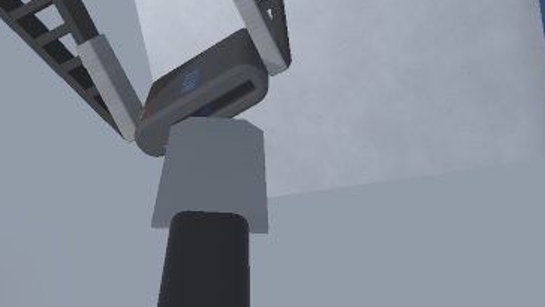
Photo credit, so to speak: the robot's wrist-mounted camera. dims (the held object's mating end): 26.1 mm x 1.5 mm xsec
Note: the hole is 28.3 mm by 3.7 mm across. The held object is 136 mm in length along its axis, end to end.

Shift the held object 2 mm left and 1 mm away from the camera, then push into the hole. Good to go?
No. Turn the held object 36 deg counterclockwise, as seen from its tail end. Then make that move, and slide it straight in.
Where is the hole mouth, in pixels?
(214, 108)
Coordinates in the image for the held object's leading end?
(218, 119)
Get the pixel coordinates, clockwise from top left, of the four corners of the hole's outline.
(172, 125), (250, 80), (256, 90), (179, 134)
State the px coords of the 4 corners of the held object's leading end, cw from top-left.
(190, 116), (245, 119), (245, 121), (190, 118)
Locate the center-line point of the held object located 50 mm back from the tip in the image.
(210, 212)
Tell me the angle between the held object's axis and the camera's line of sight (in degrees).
26 deg
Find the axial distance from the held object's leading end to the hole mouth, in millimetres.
10 mm
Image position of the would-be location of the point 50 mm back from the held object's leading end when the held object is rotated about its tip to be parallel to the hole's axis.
(203, 214)
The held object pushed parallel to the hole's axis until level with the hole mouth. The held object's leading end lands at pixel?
(220, 105)
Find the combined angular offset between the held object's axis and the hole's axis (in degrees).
2 deg
